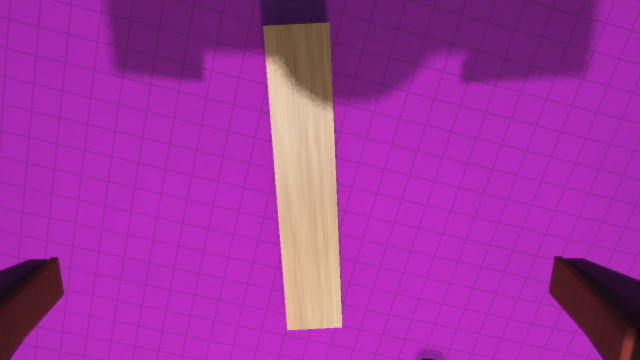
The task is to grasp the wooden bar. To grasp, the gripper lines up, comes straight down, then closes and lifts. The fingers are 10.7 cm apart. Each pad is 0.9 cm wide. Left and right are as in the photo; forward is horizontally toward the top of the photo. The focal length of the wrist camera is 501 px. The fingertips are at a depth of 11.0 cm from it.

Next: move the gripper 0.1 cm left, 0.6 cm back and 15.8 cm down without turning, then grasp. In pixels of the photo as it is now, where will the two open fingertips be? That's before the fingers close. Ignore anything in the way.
[205, 138] and [409, 138]

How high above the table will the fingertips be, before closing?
0.3 cm

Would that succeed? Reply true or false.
true

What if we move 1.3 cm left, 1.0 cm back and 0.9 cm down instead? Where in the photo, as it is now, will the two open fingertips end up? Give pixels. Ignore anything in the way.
[31, 294] and [474, 293]
